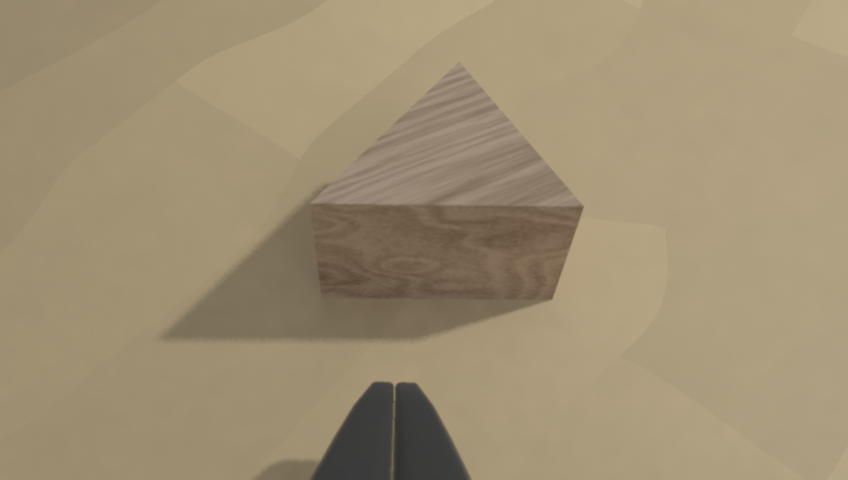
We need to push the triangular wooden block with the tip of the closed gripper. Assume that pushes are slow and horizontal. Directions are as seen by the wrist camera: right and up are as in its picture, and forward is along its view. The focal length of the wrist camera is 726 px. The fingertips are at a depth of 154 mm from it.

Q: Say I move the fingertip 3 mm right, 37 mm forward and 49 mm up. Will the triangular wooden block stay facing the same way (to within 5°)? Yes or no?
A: No

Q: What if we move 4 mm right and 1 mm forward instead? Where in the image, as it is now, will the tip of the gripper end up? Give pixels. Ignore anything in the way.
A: (414, 399)

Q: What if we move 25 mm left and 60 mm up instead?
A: (276, 114)

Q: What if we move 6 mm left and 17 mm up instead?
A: (363, 321)
